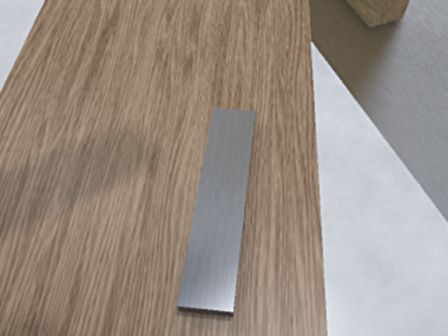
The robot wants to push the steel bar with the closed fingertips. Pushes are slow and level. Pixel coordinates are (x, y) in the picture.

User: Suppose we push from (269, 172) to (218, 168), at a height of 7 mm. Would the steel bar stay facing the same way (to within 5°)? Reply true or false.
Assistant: false
